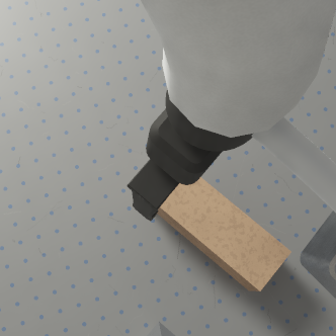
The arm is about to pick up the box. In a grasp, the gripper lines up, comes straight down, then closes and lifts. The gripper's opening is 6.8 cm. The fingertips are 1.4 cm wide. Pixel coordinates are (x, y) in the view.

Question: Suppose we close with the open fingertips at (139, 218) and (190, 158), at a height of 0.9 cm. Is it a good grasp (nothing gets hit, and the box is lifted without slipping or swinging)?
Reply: Yes
